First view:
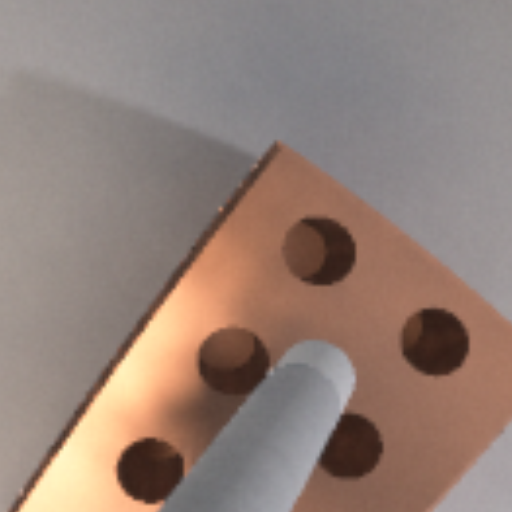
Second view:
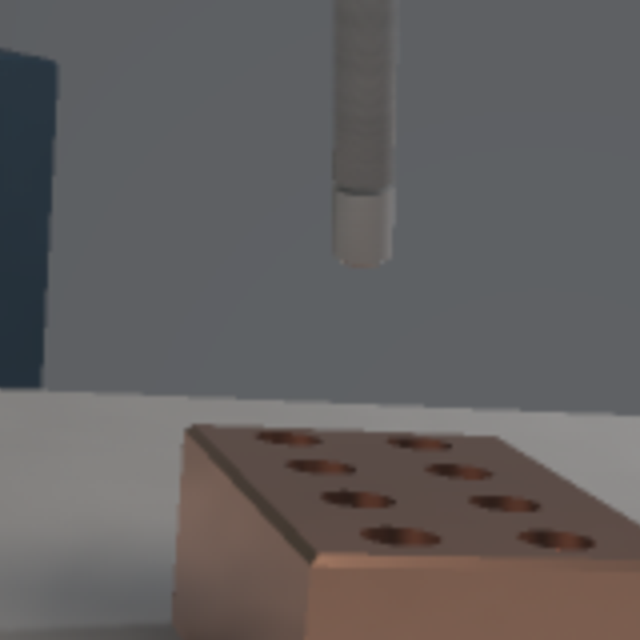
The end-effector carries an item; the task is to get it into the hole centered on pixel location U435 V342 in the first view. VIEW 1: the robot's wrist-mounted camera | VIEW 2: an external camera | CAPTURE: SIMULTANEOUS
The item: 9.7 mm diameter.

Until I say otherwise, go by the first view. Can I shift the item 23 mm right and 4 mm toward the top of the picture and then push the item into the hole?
Not yet. Tilt the item's back end 16° right and 10° toward the top of the picture, pivoting on its leading end. Then make that move, and guide it straight in.
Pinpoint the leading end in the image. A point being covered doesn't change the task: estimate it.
(318, 373)
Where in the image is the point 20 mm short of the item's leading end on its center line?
(288, 419)
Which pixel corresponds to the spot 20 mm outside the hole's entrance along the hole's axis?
(468, 356)
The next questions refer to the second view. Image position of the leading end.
(362, 258)
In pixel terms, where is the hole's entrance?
(419, 443)
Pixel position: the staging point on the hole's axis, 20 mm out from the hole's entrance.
(429, 330)
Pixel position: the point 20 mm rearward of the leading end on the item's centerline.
(364, 141)
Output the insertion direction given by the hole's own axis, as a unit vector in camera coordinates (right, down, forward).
[-0.10, 0.97, 0.21]
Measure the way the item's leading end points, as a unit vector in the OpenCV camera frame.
[-0.06, 0.85, 0.52]
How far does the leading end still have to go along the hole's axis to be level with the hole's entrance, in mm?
33 mm
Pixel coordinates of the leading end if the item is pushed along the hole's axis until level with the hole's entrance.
(345, 458)
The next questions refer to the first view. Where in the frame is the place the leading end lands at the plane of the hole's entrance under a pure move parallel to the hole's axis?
(291, 347)
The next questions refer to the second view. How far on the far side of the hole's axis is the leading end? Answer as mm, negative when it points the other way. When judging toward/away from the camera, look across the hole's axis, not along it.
-20
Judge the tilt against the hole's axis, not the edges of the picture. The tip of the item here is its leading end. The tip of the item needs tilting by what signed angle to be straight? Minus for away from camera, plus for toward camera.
+19°
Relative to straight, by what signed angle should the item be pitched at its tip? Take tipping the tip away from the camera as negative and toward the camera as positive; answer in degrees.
+19°
